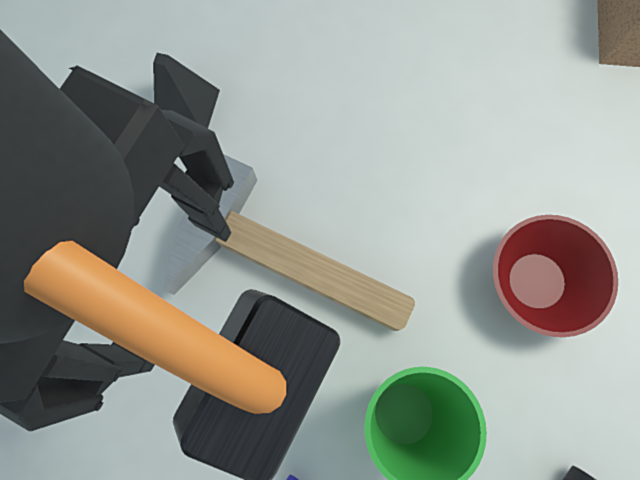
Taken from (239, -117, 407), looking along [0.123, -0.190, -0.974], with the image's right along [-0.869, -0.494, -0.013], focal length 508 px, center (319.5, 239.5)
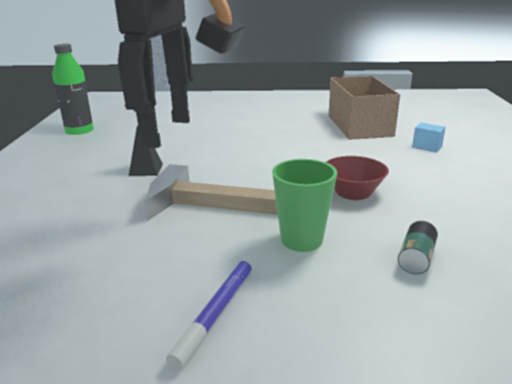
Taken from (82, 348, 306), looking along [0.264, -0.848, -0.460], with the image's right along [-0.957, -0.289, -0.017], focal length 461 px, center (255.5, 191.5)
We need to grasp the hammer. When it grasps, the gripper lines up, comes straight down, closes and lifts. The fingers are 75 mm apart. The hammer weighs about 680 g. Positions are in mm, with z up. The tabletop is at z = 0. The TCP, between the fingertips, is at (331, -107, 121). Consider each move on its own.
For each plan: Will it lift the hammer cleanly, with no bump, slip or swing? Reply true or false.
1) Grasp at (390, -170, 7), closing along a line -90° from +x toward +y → false
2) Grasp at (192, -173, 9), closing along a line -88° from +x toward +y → false
